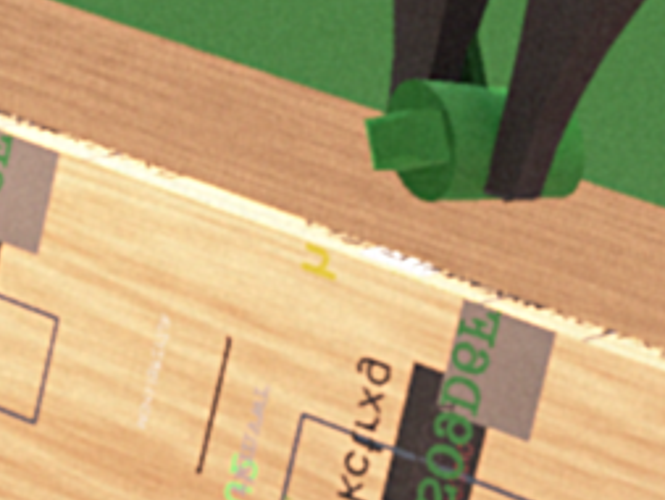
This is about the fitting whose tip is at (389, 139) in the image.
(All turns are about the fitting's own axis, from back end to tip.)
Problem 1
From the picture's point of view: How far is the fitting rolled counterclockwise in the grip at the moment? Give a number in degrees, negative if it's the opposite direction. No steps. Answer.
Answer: 27
